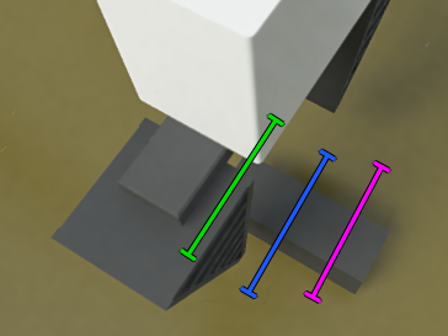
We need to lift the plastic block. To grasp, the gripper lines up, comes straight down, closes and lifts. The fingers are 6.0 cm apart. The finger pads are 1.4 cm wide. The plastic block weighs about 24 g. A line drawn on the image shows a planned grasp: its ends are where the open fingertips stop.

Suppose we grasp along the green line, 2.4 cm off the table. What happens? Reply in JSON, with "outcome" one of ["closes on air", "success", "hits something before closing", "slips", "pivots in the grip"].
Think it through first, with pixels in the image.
Open fingertips: [188, 254] and [275, 119]
Way in: clear.
Between the pads: nothing. They close 0.3 cm short of it.
Answer: {"outcome": "closes on air"}
